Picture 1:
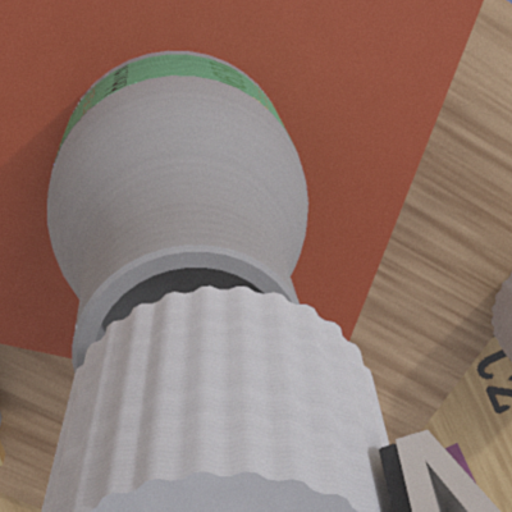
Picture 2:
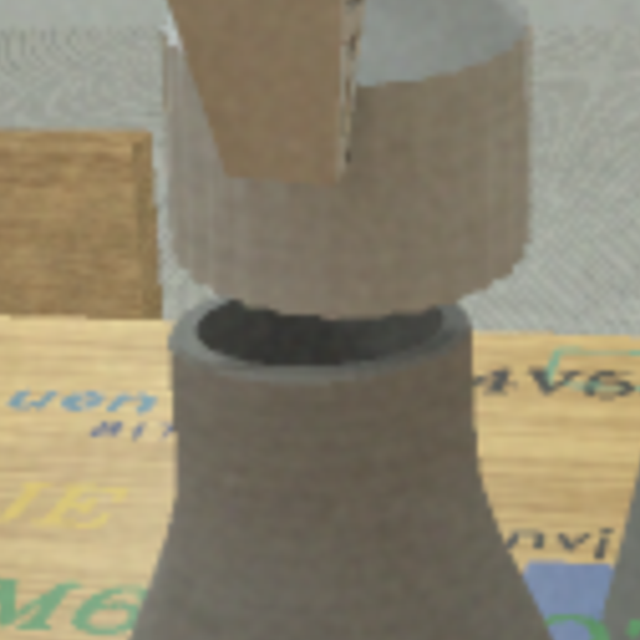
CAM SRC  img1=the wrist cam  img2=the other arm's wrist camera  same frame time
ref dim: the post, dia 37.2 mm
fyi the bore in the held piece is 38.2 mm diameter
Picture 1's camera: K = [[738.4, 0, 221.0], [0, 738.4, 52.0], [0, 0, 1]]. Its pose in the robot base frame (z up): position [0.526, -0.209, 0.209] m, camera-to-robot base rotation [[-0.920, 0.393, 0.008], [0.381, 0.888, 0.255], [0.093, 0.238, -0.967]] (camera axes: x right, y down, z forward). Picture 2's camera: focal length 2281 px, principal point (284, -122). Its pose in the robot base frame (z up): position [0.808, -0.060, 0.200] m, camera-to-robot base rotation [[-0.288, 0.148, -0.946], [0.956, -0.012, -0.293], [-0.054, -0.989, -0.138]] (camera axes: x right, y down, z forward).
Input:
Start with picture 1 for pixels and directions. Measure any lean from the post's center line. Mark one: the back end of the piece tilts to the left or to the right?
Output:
left
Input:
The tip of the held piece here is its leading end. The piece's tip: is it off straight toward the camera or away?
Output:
Toward, by 6°.
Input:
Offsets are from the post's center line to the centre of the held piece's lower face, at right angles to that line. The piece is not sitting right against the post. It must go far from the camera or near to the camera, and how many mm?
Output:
Near to the camera, by 3 mm.
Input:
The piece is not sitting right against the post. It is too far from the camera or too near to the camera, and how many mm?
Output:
Too far from the camera, by 3 mm.
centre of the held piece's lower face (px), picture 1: (223, 411)
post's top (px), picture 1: (191, 354)
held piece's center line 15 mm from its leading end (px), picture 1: (223, 507)
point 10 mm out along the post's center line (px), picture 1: (195, 398)
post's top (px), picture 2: (319, 322)
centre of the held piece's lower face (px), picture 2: (349, 235)
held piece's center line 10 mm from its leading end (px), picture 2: (347, 159)
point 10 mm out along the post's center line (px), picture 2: (315, 243)
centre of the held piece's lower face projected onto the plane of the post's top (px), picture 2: (353, 316)
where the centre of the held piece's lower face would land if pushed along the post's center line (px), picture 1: (216, 365)
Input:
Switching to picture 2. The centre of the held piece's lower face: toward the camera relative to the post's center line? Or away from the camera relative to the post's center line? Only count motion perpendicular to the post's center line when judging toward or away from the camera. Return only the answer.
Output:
away
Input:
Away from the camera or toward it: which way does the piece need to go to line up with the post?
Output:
toward
